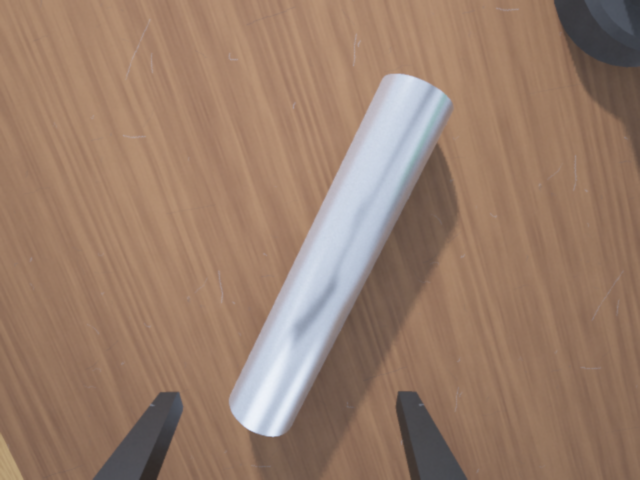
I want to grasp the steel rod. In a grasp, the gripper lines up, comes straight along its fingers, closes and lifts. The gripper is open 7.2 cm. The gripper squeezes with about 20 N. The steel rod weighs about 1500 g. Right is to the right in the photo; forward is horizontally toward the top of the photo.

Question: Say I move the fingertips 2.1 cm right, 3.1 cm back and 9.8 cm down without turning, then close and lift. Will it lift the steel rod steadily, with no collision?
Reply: No.

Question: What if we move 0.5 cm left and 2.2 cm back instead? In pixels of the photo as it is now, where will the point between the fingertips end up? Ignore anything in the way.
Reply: [273, 458]

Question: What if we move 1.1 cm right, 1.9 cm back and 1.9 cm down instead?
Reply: [321, 414]

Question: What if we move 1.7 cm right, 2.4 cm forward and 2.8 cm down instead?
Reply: [336, 303]

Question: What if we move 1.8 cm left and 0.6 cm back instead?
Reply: [234, 416]
